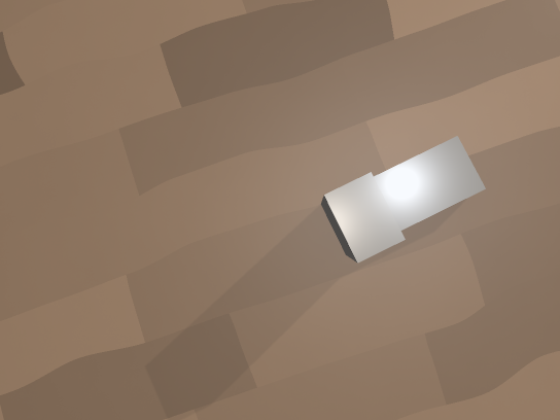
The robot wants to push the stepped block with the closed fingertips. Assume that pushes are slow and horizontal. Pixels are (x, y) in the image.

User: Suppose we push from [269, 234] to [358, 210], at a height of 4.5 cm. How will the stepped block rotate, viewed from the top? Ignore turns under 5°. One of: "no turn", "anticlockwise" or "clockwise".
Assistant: no turn
